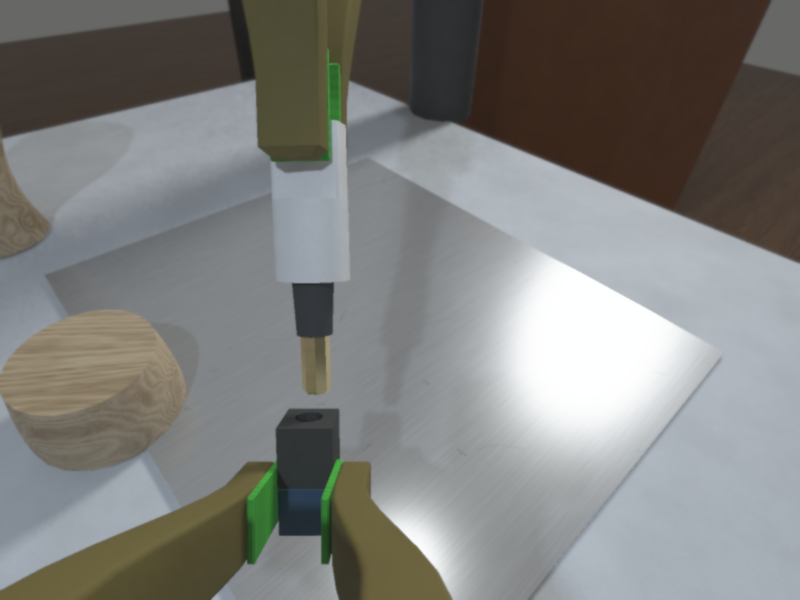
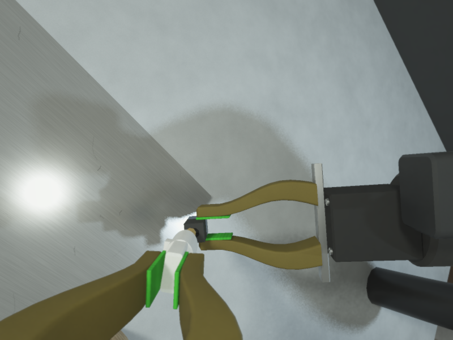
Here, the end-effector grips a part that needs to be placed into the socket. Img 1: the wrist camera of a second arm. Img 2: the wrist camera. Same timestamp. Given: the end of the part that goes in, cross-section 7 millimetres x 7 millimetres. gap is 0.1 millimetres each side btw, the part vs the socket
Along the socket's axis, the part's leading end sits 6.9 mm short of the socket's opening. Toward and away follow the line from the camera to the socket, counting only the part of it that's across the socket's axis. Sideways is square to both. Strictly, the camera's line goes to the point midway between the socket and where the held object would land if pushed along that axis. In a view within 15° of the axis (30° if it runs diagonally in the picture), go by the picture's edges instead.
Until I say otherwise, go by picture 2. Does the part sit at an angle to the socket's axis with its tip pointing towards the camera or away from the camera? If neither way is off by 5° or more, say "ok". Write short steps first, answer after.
If it were straight, the part would be seen about 16° from end-on
It's seen about 16° from end-on
Its rear end leans 16 - 16 = 0°
Final answer: ok
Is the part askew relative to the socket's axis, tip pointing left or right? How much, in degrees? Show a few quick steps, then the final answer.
Tip at [190, 232]
50 mm back along its center line: [178, 258]
If it were straight, that would be at [176, 257]
The difference has a component of 2.0 px right
At about 1.94 px/mm, that's 2.0 / 1.94 = 1.0 mm
Its rear end leans asin(1.0 / 50) = 1° that way, so its tip points left
Final answer: left, 1°
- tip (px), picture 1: [316, 390]
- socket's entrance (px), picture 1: [309, 417]
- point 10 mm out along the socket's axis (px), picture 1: [308, 380]
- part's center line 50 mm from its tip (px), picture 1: [310, 202]
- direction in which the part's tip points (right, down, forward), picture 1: [0.01, 0.99, 0.13]
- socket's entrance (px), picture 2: [194, 233]
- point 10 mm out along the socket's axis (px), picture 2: [192, 236]
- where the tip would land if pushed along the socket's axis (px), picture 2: [192, 230]
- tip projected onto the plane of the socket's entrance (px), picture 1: [317, 415]
